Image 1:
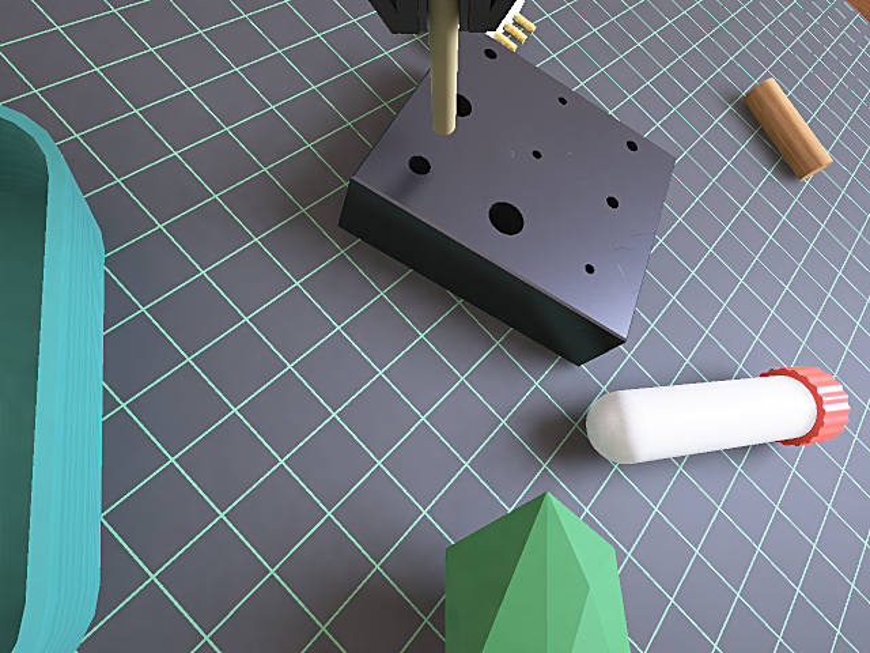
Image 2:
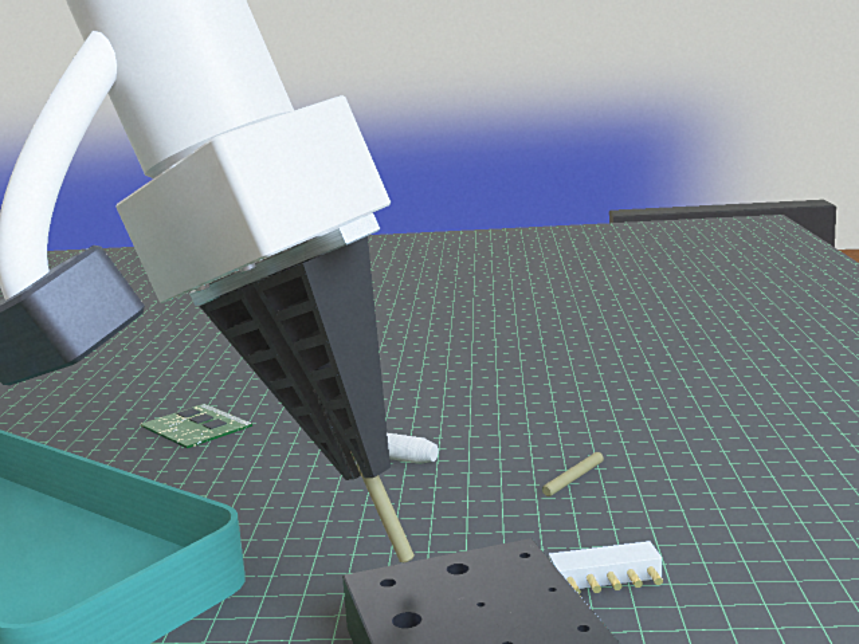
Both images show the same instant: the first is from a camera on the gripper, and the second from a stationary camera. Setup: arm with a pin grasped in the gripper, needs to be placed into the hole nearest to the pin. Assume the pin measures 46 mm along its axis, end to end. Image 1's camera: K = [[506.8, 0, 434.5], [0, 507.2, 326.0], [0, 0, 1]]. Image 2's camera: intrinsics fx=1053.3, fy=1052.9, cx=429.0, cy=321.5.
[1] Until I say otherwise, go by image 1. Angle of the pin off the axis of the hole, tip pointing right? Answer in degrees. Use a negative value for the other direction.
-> 15
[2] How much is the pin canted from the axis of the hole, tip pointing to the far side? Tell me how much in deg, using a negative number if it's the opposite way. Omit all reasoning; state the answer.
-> 16
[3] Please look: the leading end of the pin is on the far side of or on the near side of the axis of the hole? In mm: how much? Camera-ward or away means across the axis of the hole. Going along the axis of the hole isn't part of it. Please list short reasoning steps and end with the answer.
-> Image 1: tip at (444, 126), hole at (419, 165)
Image 2: tip at (407, 559), hole at (387, 582)
Let g be the gap along the axis, d the offset away from image 1's camera, and s the offset to the right in image 1
s ≈ 1.5 mm
In image 1 it looks 10.8 mm out along the axis: 0.67 g + 0.74 d - 0.01 s = 10.8
In image 2 it looks 7.4 mm across the axis (right is positive): 0.95 d + 0.3 s = 7.4
Solving: g = 8.1 mm, d = 7.3 mm
Answer: 7.3 mm to the far side
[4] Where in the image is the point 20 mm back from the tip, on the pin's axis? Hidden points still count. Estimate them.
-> (443, 68)
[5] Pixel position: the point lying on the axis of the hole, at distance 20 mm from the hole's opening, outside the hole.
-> (445, 106)
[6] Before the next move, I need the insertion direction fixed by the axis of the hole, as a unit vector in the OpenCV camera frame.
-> [-0.31, 0.36, 0.88]
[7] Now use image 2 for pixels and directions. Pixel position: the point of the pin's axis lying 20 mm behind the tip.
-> (384, 509)
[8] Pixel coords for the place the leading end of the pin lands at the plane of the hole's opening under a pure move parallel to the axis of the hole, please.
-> (408, 579)
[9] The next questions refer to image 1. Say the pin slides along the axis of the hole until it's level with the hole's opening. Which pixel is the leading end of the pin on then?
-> (433, 148)
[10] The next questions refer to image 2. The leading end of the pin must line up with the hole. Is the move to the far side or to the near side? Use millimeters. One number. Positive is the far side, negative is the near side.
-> -0.9
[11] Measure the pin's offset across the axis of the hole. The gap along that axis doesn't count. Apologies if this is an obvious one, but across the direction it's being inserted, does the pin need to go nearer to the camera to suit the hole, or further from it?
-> nearer
